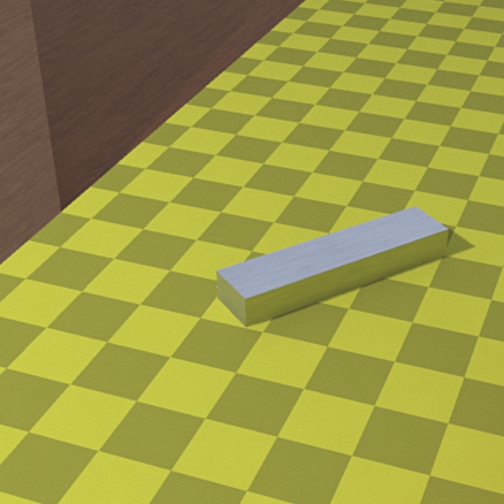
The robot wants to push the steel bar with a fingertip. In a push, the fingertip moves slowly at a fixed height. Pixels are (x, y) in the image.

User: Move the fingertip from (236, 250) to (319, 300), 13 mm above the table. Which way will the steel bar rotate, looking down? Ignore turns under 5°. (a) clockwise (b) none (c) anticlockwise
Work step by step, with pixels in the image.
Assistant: In the image, it goes mostly right.
The center of mass is at (336, 262).
The push's line passes below the center of mass.
Pushing right, below the center of mass, turns it counterclockwise.
Answer: c
